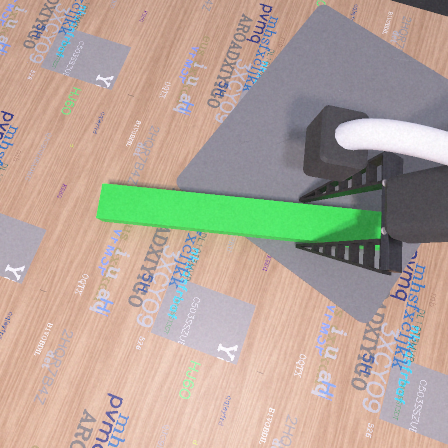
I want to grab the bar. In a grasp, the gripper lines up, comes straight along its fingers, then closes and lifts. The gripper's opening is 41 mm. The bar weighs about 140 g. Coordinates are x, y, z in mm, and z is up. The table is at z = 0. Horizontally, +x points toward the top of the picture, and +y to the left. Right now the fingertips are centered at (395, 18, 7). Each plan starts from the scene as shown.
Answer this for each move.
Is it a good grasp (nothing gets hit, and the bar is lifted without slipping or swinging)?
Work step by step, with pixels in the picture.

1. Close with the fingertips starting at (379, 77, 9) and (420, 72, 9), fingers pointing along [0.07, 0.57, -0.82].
Open fingertips: (237, 239) and (242, 196)
Their height above the table: 9 mm
Way in: clear.
The fingers overlap it by 12 mm from their tips.
Width at the pads: 32 mm
Once gripped, the pads press on it head-on.
Weight: about 140 g
Center of mass: (244, 217)
The pads can hold that.
Answer: Yes.

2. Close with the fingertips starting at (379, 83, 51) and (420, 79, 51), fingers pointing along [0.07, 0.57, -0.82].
Open fingertips: (231, 231) and (236, 182)
Their height above the table: 51 mm
Way in: clear.
Between the pads: nothing. They close 39 mm short of it.
Answer: No.
